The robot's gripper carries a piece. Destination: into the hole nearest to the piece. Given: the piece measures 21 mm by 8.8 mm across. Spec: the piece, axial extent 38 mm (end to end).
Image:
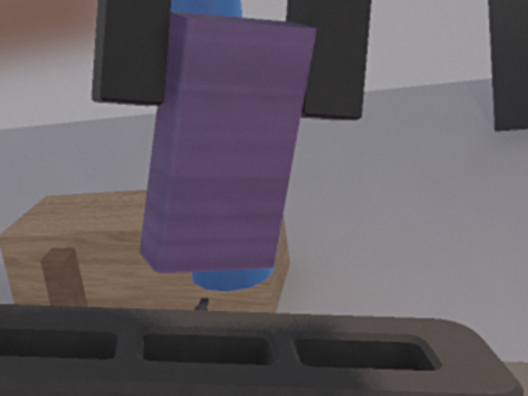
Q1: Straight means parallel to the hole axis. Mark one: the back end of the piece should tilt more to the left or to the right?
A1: left
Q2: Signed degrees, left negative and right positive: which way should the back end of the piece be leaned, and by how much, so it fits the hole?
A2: -5°
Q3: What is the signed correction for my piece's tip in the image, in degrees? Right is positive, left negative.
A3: 5°
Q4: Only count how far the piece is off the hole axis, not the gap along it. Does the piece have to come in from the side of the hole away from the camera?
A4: No
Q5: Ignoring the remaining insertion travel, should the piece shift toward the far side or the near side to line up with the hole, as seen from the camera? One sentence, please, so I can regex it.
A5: It should shift toward the far side.
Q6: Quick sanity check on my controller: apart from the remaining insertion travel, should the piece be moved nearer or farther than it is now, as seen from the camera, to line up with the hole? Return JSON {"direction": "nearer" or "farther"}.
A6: {"direction": "farther"}
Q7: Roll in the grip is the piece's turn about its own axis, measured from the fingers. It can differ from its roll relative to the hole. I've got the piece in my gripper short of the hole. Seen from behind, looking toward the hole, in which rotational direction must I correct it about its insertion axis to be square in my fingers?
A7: Clockwise
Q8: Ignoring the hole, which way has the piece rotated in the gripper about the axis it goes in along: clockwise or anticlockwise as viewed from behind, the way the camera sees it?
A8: anticlockwise
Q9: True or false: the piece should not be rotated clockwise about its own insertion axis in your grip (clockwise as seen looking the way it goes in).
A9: False
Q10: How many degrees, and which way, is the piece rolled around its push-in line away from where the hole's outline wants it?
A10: 21° counterclockwise.
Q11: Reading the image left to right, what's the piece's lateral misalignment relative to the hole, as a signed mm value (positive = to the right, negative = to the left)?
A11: -0.7 mm
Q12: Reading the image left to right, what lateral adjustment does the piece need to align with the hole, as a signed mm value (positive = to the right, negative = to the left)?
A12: +0.7 mm
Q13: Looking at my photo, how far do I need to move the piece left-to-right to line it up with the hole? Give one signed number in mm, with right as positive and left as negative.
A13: +0.7 mm
